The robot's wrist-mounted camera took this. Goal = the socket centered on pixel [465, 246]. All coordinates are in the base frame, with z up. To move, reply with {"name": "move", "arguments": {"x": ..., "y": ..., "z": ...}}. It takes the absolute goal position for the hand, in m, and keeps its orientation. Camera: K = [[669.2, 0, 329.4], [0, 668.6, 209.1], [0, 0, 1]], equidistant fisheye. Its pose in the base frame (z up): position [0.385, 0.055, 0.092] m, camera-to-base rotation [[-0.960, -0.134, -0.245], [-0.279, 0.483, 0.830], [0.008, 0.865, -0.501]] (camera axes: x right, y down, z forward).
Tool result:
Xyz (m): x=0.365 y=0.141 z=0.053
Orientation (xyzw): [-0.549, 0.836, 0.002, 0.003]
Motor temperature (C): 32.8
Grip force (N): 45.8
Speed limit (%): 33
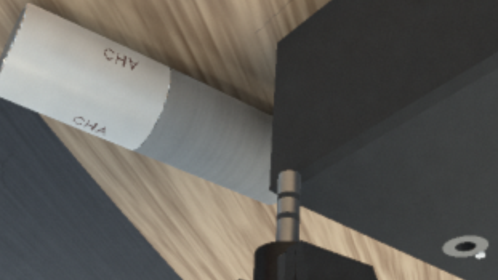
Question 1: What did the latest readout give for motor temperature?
32.8 C
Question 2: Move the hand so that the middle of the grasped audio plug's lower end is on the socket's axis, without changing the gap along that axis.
{"name": "move", "arguments": {"x": 0.327, "y": 0.157, "z": 0.053}}
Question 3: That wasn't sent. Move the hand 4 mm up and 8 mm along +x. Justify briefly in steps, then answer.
Now at x=0.365 y=0.141 z=0.053
Move by x=0.008 y=0.000 z=0.004
x: 0.365 + 0.008 = 0.373
y: 0.141 + 0.000 = 0.141
z: 0.053 + 0.004 = 0.057
So: {"name": "move", "arguments": {"x": 0.373, "y": 0.141, "z": 0.057}}
